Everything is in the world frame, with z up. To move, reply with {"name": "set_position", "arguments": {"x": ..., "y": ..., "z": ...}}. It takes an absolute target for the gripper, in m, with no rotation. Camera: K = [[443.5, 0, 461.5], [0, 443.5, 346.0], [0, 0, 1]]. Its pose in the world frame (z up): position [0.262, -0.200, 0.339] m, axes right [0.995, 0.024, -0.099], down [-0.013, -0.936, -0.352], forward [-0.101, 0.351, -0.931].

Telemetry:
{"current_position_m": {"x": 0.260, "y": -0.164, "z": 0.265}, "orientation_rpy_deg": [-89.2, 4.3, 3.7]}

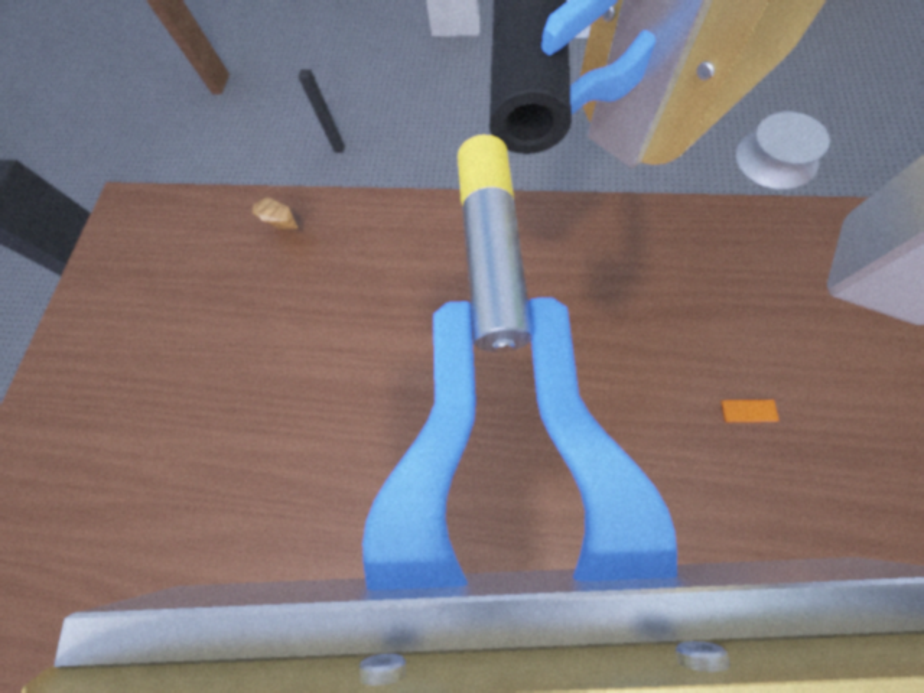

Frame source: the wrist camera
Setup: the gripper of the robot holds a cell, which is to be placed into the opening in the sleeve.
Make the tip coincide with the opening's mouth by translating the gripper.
{"name": "set_position", "arguments": {"x": 0.271, "y": -0.152, "z": 0.260}}
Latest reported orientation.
[-89.2, 4.3, 3.7]
